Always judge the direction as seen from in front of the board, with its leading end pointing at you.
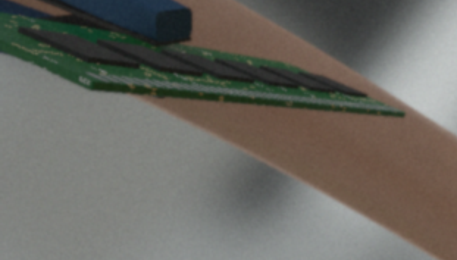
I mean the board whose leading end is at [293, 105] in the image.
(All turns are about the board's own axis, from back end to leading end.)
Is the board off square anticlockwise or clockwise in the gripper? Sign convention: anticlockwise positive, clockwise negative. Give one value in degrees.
-15.6
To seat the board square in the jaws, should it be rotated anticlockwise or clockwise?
anticlockwise
